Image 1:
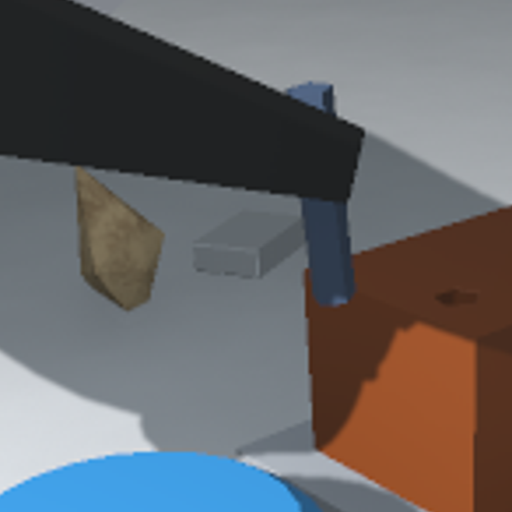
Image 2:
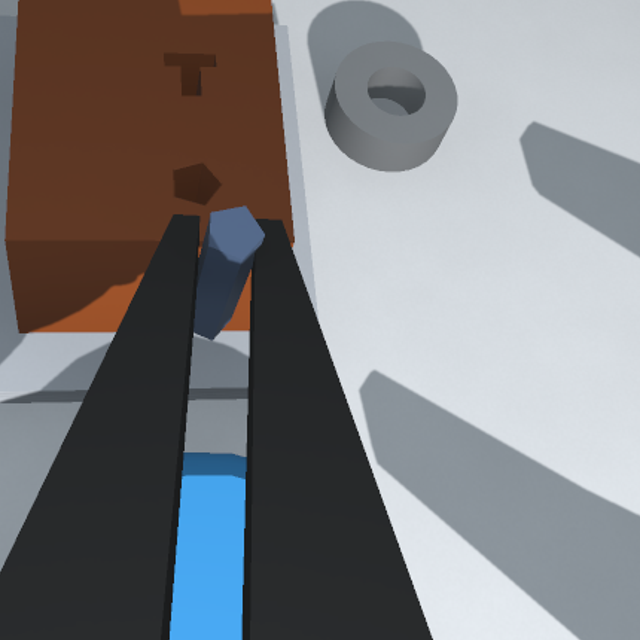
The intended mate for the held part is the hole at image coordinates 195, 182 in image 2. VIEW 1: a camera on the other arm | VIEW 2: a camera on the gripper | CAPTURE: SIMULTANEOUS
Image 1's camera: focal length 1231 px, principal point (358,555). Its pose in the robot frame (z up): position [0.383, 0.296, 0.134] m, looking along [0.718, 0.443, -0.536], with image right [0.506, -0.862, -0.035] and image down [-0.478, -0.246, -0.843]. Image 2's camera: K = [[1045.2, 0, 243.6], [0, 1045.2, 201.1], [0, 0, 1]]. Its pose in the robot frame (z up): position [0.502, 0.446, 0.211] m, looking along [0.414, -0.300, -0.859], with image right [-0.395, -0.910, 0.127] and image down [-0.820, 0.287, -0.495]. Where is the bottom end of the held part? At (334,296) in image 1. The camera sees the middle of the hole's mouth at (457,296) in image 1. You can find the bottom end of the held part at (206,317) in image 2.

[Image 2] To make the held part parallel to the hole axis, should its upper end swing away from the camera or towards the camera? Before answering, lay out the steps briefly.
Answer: If it were straight, the held part would be seen about 24° from end-on
It's seen about 19° from end-on
Its upper end leans 24 - 19 = 5° towards the camera, so its leading end points away from the camera
Answer: away

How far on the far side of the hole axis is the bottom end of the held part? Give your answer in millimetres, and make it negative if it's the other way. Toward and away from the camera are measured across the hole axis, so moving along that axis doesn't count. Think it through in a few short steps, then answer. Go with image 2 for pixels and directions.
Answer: Image 2: leading end at (206,317), hole at (195,182)
Image 1: leading end at (334,296), hole at (457,296)
Let g be the gap along the axis, d the offset away from image 2's camera, and s the offset to the right in image 2
s ≈ 6.3 mm
In image 2 it looks -21.0 mm out along the axis: 0.52 g + 0.85 d - 0.03 s = -21.0
In image 1 it looks 0.1 mm out along the axis: 0.94 g + 0.18 d - 0.3 s = 0.1
Solving: g = 7.7 mm, d = -29.2 mm
Answer: -29.2

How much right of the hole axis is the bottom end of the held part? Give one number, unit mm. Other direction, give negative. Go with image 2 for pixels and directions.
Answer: 6.3

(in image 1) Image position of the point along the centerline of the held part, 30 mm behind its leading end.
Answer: (312,124)

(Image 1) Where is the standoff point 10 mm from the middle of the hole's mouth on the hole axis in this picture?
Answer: (457,245)

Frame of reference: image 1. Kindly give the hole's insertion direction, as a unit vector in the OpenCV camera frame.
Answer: [0.04, 0.84, 0.54]

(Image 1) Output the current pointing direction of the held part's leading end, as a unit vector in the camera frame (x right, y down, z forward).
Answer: [0.10, 0.80, 0.58]

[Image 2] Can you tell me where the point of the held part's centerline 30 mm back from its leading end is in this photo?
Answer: (229,247)

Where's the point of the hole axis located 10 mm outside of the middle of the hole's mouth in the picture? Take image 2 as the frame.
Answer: (200,153)

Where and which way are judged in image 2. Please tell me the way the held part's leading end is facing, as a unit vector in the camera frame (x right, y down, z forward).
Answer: [-0.14, 0.41, 0.90]

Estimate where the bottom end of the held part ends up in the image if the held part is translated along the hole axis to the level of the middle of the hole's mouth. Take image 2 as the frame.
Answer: (201,336)

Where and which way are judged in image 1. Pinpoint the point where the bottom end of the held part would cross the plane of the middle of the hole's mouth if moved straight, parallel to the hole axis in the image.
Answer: (336,339)
